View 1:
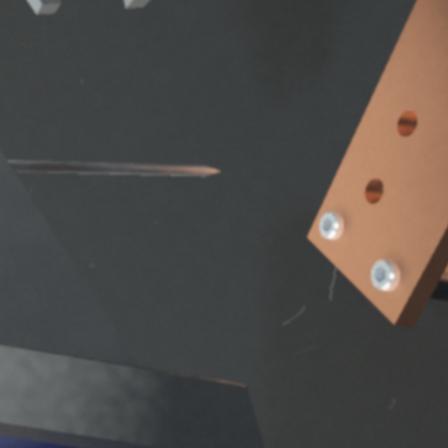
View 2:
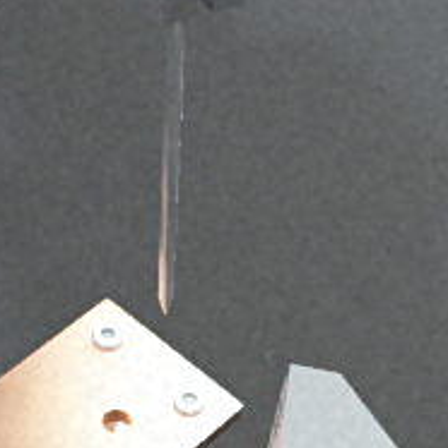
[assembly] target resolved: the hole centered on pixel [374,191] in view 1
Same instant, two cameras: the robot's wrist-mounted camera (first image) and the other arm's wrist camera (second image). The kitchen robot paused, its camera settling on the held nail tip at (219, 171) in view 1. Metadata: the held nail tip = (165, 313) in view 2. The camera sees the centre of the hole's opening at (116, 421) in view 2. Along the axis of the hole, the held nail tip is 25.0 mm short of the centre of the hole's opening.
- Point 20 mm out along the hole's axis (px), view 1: (263, 170)
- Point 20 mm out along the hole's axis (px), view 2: (124, 332)
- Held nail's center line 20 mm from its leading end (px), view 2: (170, 178)
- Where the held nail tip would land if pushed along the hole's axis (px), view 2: (151, 426)
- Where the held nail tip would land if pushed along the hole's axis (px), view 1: (353, 195)
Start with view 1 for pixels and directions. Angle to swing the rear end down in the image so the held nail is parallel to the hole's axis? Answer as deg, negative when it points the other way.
-8
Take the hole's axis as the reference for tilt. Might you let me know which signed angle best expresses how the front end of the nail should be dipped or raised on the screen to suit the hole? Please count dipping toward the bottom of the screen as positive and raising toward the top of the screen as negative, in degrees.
+8°
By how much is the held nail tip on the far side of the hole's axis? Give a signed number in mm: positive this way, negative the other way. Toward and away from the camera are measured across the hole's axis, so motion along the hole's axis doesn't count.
5
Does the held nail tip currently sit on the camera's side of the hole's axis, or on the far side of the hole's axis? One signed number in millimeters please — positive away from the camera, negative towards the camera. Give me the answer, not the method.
5
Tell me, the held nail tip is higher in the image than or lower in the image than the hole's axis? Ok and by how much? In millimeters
1 mm lower
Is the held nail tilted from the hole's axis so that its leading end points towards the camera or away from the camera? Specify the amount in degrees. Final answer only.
6 degrees away
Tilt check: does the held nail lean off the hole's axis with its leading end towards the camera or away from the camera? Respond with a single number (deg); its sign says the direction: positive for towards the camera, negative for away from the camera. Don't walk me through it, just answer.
-6
